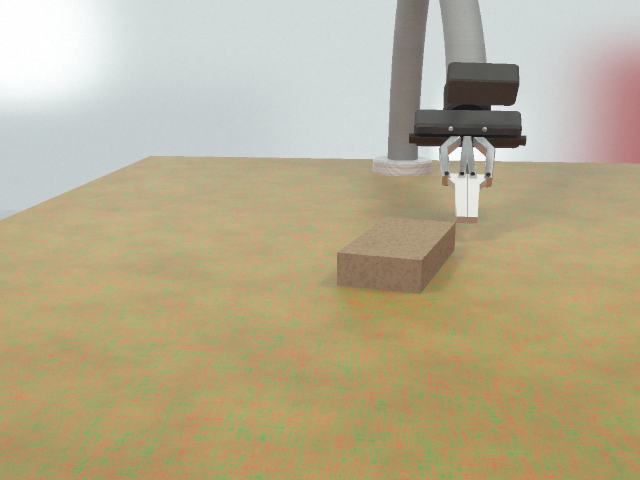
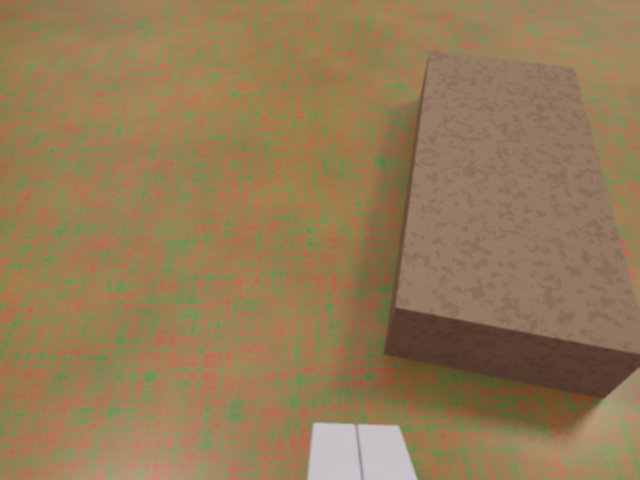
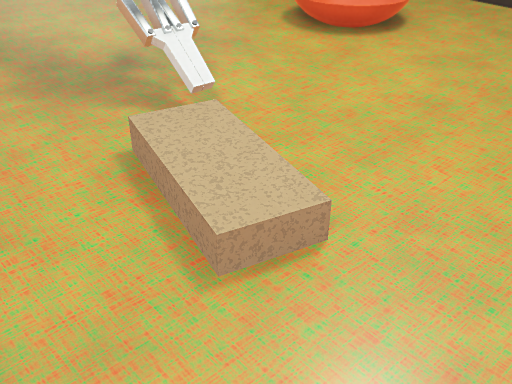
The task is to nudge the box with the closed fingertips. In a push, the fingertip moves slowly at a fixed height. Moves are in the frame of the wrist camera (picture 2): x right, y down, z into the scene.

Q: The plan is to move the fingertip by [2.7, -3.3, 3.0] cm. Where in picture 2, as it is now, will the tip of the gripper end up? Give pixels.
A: [439, 286]

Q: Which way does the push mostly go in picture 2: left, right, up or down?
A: up

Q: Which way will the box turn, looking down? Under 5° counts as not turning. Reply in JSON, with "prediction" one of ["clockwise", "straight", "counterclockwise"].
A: {"prediction": "straight"}

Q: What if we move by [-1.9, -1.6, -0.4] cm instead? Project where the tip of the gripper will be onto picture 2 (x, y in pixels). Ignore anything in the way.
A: [271, 378]

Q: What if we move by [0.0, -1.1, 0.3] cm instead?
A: [354, 392]
